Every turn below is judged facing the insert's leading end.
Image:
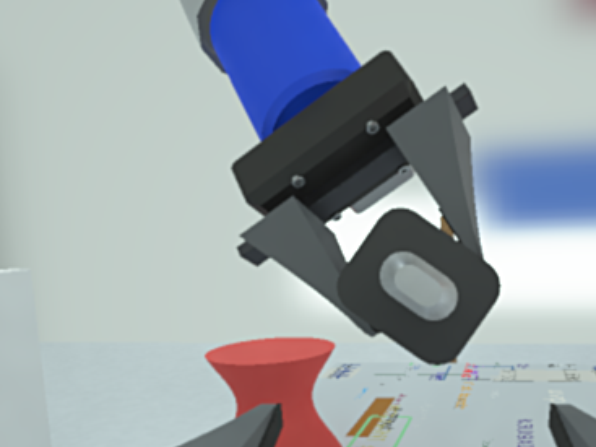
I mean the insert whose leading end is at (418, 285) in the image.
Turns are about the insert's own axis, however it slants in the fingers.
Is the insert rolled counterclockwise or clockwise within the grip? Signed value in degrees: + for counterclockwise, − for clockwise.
21
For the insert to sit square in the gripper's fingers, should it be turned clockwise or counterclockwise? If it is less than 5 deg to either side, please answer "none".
Clockwise
